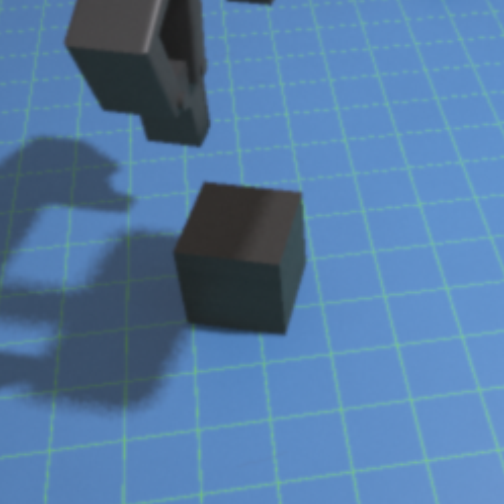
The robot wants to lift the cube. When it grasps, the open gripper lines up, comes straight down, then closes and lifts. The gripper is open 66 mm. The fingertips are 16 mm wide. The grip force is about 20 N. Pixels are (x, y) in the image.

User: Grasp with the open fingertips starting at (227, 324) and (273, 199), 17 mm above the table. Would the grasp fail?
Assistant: No.
